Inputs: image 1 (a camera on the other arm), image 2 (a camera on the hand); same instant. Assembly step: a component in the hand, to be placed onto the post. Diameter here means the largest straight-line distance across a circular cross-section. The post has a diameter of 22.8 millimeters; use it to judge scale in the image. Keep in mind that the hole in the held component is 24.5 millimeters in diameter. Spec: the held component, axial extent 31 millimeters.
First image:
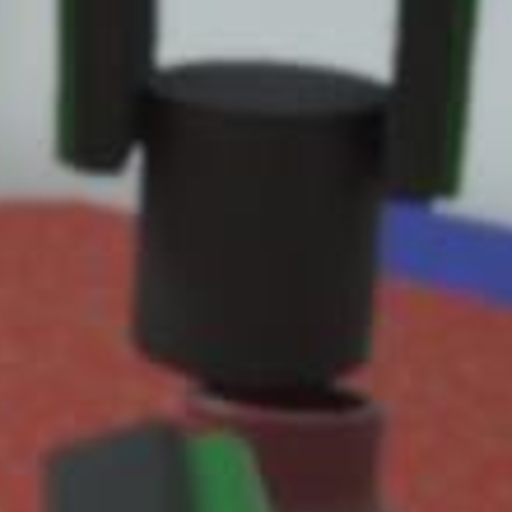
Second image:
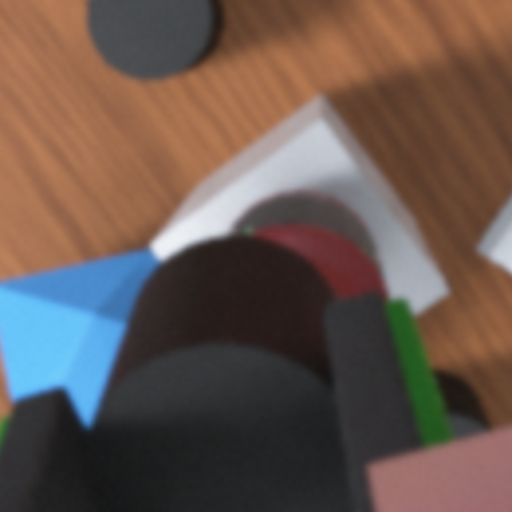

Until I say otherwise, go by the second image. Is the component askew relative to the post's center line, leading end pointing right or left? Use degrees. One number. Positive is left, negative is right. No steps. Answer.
4
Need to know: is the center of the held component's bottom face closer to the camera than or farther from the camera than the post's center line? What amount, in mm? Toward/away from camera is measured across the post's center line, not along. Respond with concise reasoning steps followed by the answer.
The second image: leading end at [236, 334], post at [290, 360]
The first image: leading end at [250, 347], post at [284, 394]
Let g be the gap along the axis, d the offset away from the second image's camera, and s the offset to the right in the second image
s ≈ -7.5 mm
In the second image it looks -2.7 mm out along the axis: 0.34 g + 0.94 d + 0.08 s = -2.7
In the first image it looks 5.1 mm out along the axis: 0.98 g - 0.18 d - 0.12 s = 5.1
Solving: g = 3.6 mm, d = -3.5 mm
Final answer: Closer, 3.5 mm
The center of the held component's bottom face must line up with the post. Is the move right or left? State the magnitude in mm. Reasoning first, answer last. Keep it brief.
Leading end at [236, 334], post at [290, 360]
Gap along the axis ≈ 3.6 mm
Pushed straight on, it lands at [239, 325]
Its miss has a component of 56.3 px left
Scale that way ≈ 7.51 px/mm
Offset = 56.3 / 7.51 = 7.5 mm
Final answer: Right, 7.5 mm
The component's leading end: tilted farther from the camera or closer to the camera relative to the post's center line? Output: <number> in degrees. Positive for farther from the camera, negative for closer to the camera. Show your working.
Leading end at [236, 334]
30 mm back along its center line: [224, 467]
If it were straight, that would be at [210, 431]
The difference has a component of 33.4 px farther from the camera
At about 9.37 px/mm, that's 33.4 / 9.37 = 3.6 mm
Its rear end leans asin(3.6 / 30) = 7° that way, so its leading end points closer to the camera
Final answer: -7
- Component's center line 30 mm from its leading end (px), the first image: [267, 92]
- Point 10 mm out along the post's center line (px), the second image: [287, 388]
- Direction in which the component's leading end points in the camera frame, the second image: [0.04, -0.34, 0.94]
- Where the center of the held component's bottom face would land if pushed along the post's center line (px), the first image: [247, 377]
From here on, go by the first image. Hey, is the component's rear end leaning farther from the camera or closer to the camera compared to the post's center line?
Closer
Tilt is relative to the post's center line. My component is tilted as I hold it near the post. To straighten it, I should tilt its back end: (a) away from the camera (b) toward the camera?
a
